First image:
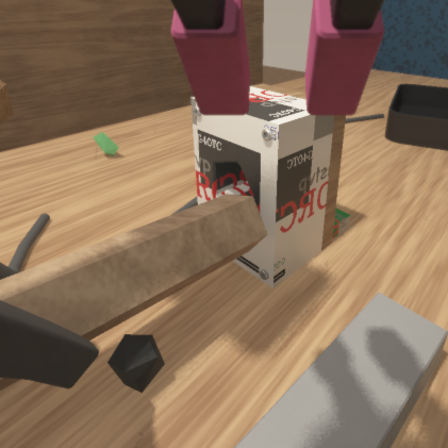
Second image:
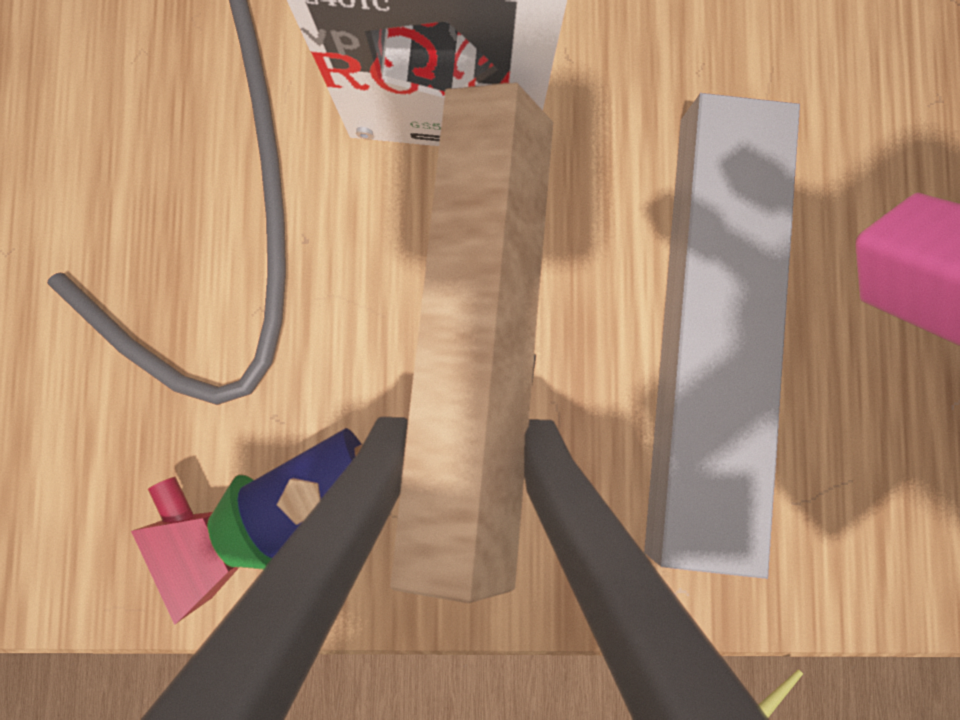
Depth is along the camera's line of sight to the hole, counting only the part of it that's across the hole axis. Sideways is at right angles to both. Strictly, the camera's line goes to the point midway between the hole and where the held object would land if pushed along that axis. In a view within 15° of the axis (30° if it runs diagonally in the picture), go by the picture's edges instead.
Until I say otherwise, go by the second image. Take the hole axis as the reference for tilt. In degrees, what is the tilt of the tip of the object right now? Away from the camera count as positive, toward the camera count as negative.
+4°

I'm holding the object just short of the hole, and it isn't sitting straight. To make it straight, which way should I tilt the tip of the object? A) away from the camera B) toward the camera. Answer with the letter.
B

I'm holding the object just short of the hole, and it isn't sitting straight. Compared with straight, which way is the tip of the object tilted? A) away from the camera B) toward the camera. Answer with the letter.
A

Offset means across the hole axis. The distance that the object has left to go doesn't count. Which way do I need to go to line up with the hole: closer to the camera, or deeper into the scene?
Closer to the camera.

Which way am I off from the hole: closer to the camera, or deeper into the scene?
Deeper into the scene.

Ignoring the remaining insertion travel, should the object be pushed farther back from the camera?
No.

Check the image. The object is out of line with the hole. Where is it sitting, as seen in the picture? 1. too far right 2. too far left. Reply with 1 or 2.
1

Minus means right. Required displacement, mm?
16.9 mm

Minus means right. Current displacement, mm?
-16.9 mm
